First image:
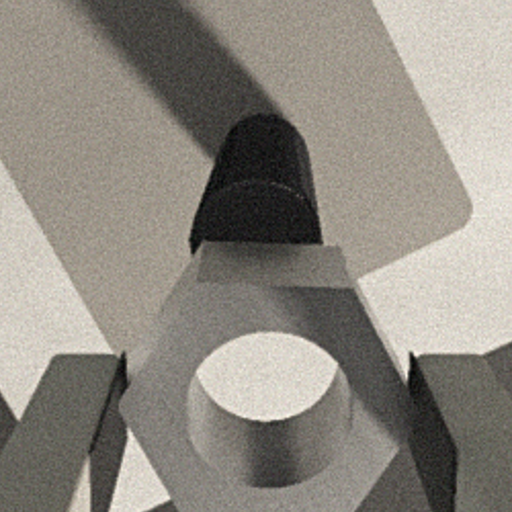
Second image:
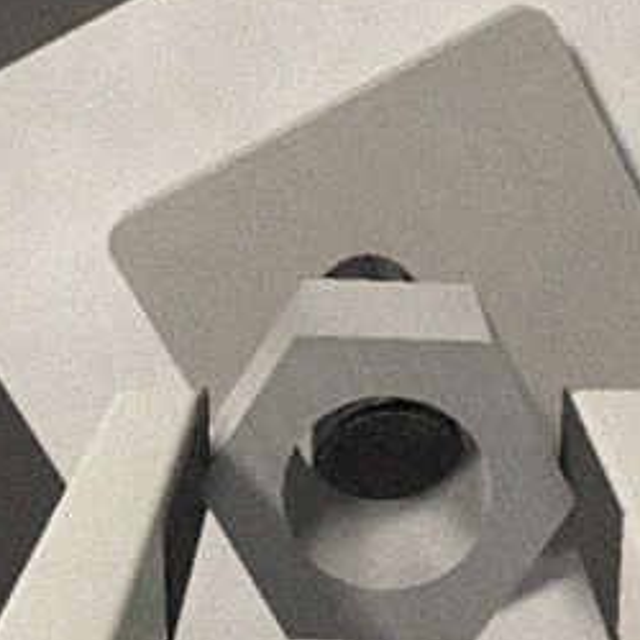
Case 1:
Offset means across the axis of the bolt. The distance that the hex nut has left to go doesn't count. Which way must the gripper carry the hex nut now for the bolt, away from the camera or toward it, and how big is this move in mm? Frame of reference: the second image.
Away from the camera, 16.0 mm.
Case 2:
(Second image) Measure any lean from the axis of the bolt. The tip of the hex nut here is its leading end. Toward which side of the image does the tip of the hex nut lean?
Right
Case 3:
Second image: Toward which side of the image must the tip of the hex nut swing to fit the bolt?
Left
